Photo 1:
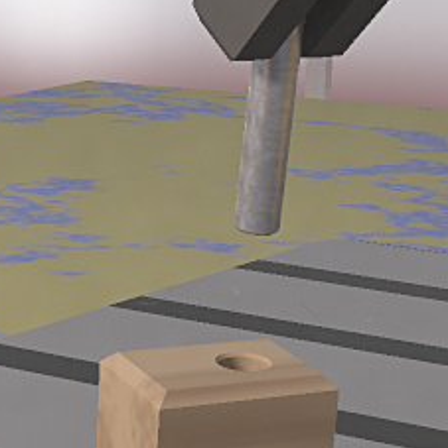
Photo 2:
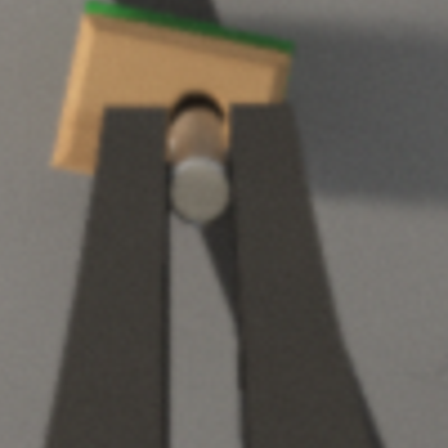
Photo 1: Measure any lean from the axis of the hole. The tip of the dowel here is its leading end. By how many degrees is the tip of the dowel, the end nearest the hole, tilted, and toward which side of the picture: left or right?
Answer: 2° to the left

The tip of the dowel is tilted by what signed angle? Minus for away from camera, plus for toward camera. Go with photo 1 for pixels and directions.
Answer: -2°

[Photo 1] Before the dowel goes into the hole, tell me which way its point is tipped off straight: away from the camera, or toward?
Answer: Away
